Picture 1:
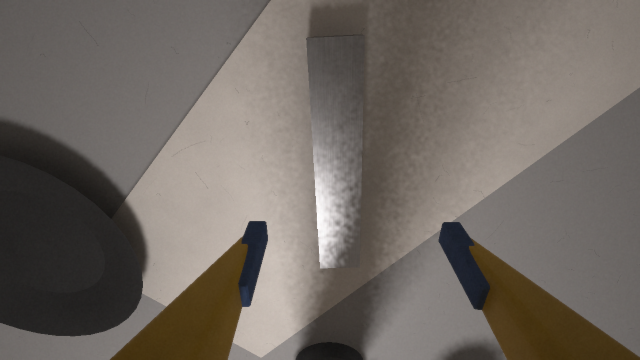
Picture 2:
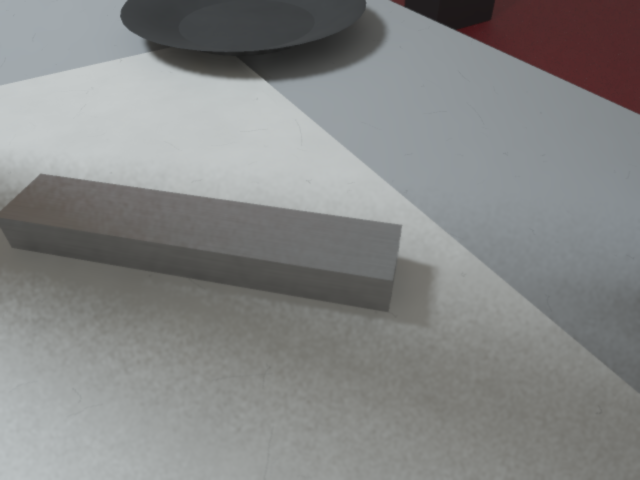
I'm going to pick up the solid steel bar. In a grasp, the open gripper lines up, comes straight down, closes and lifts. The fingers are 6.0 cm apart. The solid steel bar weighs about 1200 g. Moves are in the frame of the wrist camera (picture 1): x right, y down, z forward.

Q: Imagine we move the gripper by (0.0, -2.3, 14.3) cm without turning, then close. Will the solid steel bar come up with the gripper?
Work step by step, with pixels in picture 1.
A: Open fingertips: (298, 173) and (370, 173)
Their height above the table: 1.2 cm
Way in: clear.
The fingers overlap it by 1.0 cm from their tips.
Width at the pads: 3.7 cm
Once gripped, the pads press on it head-on.
Weight: about 1200 g
Center of mass: (337, 168), 0.4 cm horizontally from the middle of where it's gripped
The pads can hold that.
Answer: Yes

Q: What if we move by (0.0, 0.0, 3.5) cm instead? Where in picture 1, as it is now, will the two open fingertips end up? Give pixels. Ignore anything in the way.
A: (280, 217) and (409, 218)

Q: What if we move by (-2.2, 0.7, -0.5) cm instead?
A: (198, 253) and (378, 254)
